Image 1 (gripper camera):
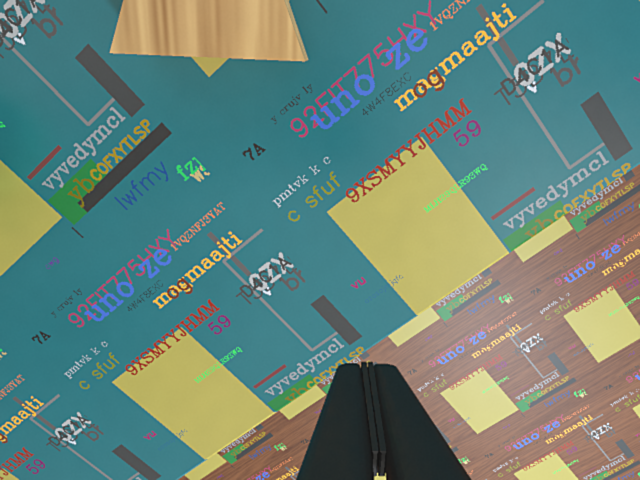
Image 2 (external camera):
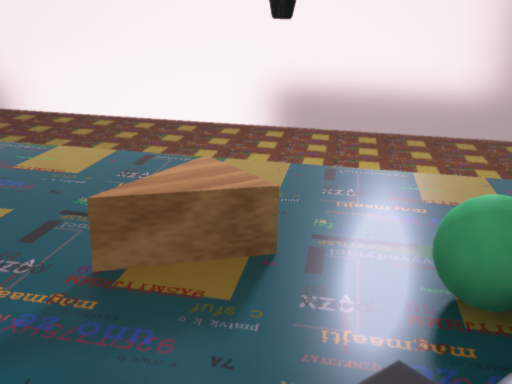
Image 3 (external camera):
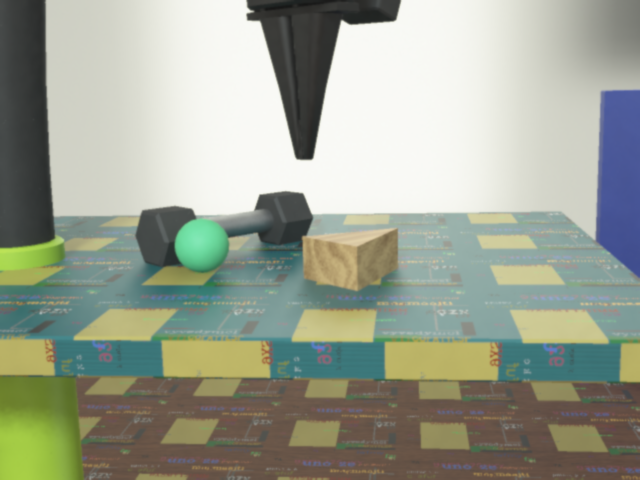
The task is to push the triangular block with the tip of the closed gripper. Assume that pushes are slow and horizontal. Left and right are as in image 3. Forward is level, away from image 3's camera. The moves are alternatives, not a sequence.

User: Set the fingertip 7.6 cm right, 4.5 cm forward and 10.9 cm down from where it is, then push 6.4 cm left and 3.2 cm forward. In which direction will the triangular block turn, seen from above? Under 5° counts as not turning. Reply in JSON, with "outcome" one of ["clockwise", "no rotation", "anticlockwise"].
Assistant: {"outcome": "clockwise"}

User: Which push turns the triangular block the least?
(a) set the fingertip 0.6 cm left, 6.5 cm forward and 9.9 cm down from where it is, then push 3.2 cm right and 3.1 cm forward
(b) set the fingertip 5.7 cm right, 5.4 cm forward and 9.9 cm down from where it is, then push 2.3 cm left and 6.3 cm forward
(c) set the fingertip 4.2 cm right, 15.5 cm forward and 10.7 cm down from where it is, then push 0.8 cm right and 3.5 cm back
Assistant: (a)

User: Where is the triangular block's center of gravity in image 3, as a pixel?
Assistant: (353, 257)

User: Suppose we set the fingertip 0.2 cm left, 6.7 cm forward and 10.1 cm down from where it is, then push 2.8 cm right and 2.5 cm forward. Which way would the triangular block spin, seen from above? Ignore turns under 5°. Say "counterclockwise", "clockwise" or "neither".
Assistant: neither

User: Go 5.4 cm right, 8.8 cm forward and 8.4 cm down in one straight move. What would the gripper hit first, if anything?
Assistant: The triangular block

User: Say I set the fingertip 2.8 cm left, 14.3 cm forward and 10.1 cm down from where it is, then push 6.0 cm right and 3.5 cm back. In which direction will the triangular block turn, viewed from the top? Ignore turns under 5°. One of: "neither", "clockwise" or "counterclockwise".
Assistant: counterclockwise

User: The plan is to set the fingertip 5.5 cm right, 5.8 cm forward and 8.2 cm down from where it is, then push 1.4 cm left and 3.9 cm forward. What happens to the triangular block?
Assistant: It slides, and turns clockwise by about 20° (seen from above).

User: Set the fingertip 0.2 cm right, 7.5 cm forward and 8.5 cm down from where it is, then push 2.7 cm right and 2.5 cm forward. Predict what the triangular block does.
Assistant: It slides along with almost no turn.

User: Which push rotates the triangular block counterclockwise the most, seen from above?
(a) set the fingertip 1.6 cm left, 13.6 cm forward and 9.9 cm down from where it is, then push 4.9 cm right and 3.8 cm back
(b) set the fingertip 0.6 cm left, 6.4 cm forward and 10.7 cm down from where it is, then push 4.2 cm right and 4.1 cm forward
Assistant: (a)

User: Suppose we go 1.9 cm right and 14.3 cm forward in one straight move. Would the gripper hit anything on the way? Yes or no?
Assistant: No

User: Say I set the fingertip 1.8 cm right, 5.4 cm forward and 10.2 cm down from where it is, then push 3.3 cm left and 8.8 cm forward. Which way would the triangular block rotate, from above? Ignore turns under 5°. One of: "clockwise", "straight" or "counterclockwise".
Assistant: clockwise

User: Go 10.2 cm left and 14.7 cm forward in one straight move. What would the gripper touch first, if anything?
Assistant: Nothing
